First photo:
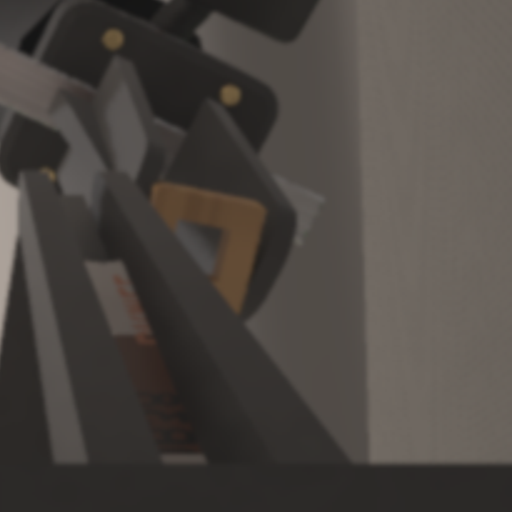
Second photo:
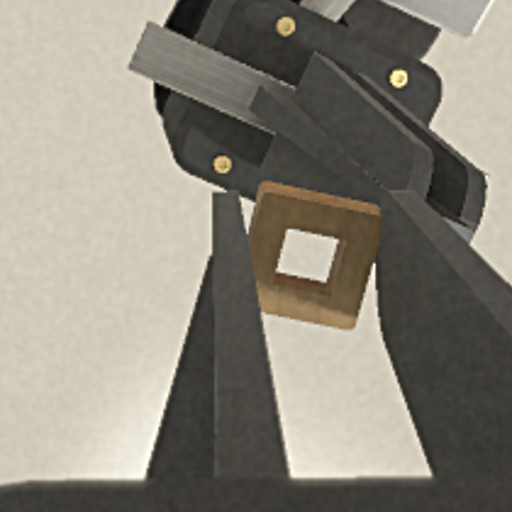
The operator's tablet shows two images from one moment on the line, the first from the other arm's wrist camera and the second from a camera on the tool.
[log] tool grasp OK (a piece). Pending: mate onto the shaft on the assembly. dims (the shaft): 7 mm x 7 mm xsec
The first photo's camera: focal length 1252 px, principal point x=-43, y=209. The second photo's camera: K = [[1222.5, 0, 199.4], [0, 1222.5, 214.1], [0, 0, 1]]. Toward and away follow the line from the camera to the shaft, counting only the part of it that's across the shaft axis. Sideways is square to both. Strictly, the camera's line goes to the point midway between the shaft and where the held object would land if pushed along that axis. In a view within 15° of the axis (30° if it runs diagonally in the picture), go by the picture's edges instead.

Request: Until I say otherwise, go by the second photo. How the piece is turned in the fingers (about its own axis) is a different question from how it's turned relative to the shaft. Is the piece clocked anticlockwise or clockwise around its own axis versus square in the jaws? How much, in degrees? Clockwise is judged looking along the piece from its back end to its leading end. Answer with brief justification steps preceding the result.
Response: Across its leading end, its midline runs from x=246, y=236 to x=364, y=261
Square in the fingers, that would run from x=244, y=250 to x=366, y=248
So it's rolled about 13° clockwise
Answer: 13° clockwise
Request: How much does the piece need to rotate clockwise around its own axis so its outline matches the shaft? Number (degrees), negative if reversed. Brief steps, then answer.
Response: Across its leading end, its midline runs from x=246, y=236 to x=364, y=261
Matched to the shaft, that would run from x=250, y=225 to x=359, y=272
So it's rolled about 12° anticlockwise
Answer: 12
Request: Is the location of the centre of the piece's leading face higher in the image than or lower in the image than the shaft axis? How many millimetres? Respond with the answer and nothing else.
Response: 1.9 mm higher
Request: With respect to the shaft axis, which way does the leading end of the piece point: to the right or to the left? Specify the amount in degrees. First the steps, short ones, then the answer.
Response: Leading end at x=305, y=249
10 mm back along its center line: x=312, y=272
If it were straight, that would be at x=316, y=266
The difference has a component of 4.0 px to the left
At about 6.78 px/mm, that's 4.0 / 6.78 = 0.6 mm
Its back end leans asin(0.6 / 10) = 3° that way, so its leading end points to the right
Answer: 3° right
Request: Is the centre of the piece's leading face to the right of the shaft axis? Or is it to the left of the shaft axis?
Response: left
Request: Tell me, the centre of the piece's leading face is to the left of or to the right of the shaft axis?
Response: left
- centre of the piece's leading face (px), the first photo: x=198, y=250
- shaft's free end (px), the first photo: x=60, y=216
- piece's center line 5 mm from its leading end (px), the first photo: x=193, y=245
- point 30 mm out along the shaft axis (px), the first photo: x=47, y=171
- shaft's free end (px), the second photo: x=448, y=242
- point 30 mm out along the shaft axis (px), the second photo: x=507, y=294
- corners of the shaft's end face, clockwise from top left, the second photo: x=438, y=215, x=476, y=231, x=457, y=269, x=420, y=253
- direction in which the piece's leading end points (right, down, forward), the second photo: [-0.02, -0.31, 0.95]
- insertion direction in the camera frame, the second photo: [-0.08, -0.22, 0.97]
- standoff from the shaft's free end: 9.9 mm
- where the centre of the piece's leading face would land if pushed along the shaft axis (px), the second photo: x=295, y=234
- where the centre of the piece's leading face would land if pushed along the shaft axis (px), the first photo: x=210, y=269
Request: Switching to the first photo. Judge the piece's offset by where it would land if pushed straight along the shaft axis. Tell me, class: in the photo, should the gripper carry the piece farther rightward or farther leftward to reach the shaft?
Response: It should carry it farther leftward.
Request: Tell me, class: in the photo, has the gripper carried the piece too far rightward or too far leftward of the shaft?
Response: It has carried it too far rightward.
